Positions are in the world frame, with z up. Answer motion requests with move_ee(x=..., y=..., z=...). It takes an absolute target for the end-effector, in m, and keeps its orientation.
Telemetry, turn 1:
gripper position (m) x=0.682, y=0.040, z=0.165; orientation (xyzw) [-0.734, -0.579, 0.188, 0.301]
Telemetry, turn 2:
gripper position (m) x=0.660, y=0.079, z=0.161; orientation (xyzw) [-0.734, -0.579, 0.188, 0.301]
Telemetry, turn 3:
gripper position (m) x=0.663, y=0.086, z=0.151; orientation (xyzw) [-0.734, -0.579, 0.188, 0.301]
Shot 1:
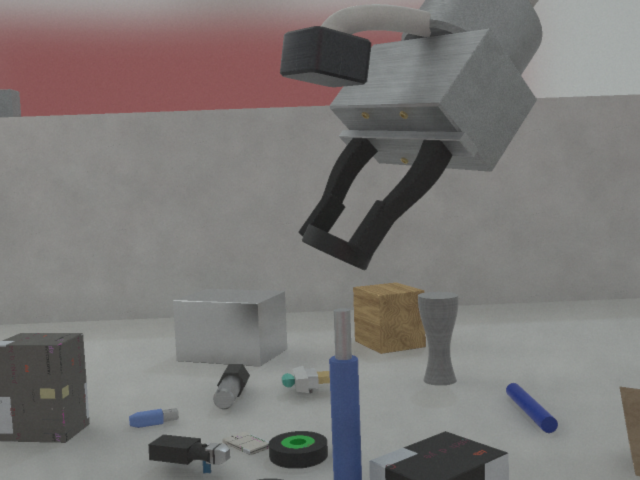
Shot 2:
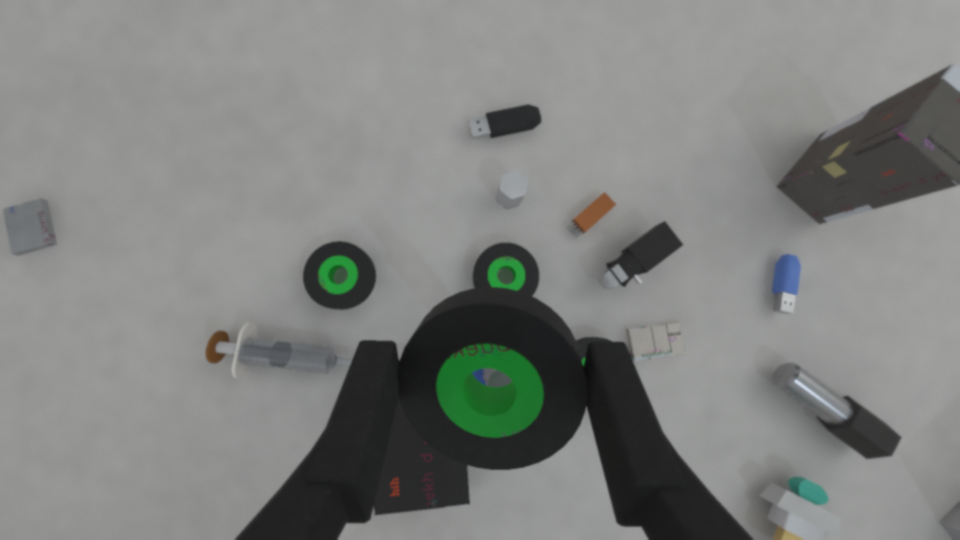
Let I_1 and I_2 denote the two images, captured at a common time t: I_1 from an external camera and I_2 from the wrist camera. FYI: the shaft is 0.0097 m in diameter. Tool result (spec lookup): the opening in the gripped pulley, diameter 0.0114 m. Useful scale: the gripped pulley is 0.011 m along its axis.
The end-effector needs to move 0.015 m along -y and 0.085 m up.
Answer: move_ee(x=0.663, y=0.071, z=0.236)

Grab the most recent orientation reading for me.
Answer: [-0.734, -0.579, 0.188, 0.301]
